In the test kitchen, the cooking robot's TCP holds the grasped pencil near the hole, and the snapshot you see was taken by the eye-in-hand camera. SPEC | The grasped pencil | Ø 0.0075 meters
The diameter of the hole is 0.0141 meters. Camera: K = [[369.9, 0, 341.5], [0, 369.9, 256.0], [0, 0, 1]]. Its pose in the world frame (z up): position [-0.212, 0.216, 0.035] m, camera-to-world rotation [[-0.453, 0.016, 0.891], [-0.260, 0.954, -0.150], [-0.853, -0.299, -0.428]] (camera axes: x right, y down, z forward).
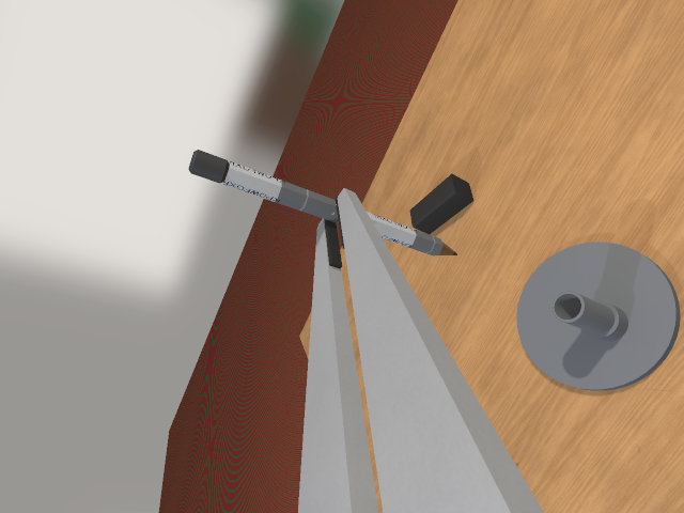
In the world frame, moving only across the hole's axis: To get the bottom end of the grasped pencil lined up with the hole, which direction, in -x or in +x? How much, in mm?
6 mm +x
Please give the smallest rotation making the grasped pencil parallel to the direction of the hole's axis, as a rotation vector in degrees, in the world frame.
[2, -2, 0]
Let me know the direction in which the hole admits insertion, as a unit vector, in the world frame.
[0.00, 0.00, -1.00]
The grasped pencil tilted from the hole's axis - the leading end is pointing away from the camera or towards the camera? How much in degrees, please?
1° towards
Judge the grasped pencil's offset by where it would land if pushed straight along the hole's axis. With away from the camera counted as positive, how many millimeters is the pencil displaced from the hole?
-5 mm
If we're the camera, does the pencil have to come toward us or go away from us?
away from us
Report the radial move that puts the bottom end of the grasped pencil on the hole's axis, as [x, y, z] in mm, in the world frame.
[5.8, 1.1, 0.0]
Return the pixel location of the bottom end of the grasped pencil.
[456, 254]
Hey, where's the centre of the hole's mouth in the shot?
[567, 306]
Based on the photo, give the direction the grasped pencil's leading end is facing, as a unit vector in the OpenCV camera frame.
[0.87, 0.26, 0.41]
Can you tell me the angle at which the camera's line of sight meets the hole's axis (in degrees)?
33
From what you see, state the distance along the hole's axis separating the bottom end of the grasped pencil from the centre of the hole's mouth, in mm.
87
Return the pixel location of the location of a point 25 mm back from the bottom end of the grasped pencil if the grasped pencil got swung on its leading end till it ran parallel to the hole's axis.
[410, 235]
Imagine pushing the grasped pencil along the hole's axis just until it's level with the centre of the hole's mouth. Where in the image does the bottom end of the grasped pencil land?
[578, 305]
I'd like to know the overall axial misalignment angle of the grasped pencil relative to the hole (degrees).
3
